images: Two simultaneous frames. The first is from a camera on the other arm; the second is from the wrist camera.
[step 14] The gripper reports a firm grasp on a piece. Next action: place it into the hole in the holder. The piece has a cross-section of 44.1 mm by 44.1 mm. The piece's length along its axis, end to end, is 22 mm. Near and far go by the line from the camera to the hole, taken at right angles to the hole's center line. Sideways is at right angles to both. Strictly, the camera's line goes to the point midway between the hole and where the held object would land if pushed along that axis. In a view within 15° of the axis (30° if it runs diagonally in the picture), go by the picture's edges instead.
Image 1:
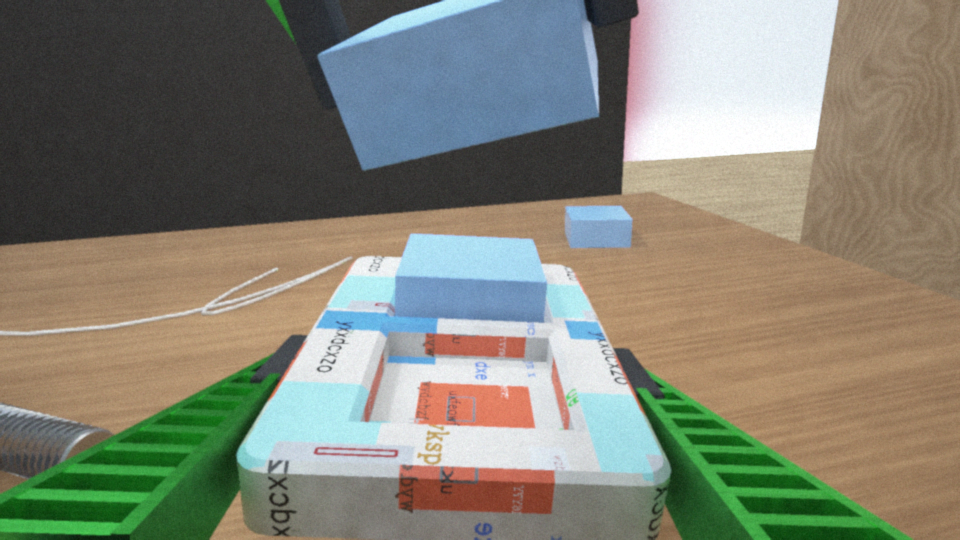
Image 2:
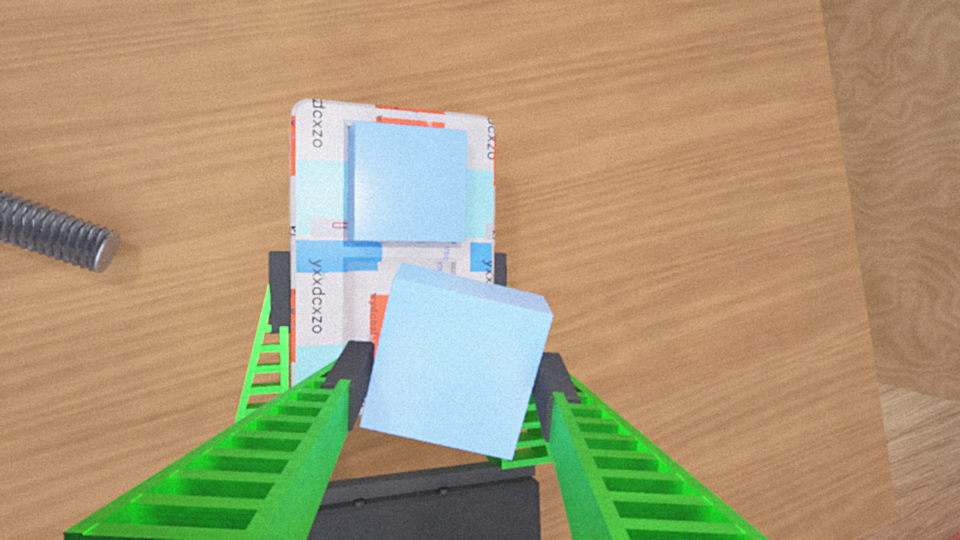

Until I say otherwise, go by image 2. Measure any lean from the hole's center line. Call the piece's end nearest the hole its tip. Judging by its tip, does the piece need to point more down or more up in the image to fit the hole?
down

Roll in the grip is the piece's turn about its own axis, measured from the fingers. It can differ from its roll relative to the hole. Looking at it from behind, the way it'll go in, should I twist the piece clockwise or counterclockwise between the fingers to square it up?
counterclockwise

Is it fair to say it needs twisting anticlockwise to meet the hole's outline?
Yes

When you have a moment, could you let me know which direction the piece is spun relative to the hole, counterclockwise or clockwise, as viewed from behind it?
Clockwise

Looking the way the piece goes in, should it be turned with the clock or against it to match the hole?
Against it

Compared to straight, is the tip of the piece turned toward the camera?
No

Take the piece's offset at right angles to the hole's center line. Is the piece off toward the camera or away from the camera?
away from the camera

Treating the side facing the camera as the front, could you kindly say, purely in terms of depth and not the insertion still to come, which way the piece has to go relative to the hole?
Toward the front
